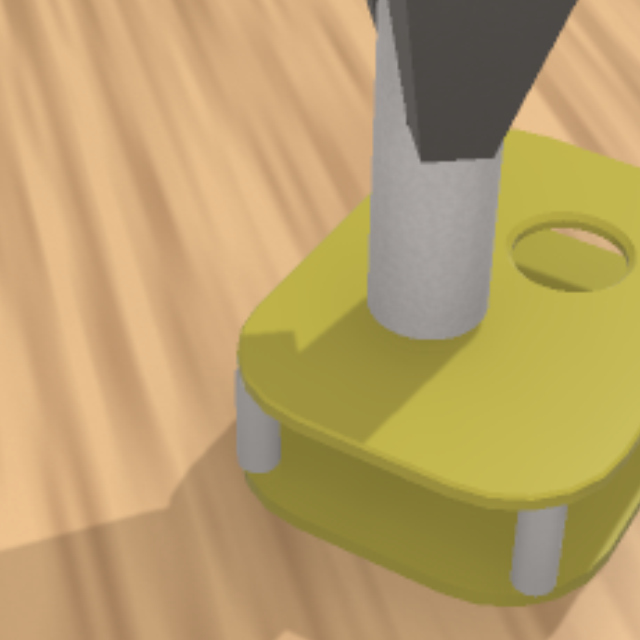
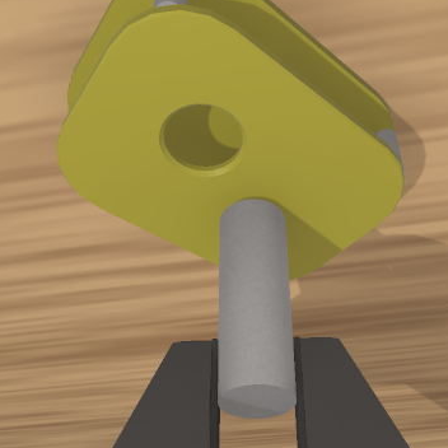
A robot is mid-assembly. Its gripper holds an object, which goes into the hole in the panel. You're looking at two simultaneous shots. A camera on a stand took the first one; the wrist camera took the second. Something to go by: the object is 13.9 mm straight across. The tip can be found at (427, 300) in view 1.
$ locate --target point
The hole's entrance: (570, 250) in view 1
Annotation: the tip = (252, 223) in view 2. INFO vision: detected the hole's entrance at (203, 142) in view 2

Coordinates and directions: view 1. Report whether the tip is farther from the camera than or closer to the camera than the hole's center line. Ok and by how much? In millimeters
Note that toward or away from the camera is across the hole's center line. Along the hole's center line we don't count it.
13.9 mm closer

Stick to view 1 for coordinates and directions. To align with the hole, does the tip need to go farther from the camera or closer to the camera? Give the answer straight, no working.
farther
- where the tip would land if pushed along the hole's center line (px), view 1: (427, 310)
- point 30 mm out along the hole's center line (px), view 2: (199, 273)

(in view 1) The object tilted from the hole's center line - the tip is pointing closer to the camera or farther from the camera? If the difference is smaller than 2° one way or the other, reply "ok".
ok
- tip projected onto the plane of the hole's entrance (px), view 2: (252, 218)
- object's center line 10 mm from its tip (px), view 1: (432, 230)
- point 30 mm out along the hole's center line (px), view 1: (599, 35)

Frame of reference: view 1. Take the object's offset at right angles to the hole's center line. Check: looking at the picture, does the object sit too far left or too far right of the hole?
Too far left

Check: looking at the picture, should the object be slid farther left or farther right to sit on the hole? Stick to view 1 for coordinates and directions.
Farther right
